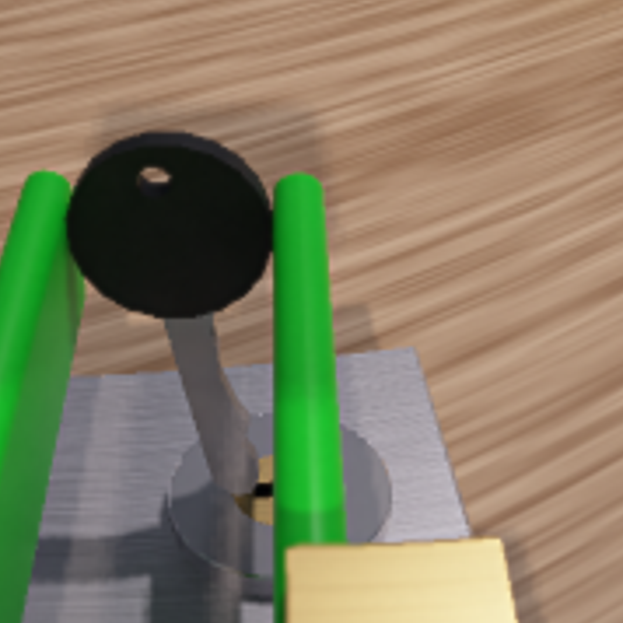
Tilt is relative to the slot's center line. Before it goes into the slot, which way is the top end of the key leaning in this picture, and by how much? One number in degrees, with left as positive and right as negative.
8.0°
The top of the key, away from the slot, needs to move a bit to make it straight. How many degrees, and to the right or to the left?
8.0° to the right
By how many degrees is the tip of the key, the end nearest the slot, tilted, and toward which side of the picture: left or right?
8.0° to the right
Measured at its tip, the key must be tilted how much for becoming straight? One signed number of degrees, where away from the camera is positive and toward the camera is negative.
+7.1°
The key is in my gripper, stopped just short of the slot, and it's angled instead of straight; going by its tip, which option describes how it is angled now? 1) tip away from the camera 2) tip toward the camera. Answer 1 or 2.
2
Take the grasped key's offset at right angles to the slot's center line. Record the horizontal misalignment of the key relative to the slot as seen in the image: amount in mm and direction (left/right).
5.0 mm left
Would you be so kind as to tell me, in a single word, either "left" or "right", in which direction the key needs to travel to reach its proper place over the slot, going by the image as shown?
right
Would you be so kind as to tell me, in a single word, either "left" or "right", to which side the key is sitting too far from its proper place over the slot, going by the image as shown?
left
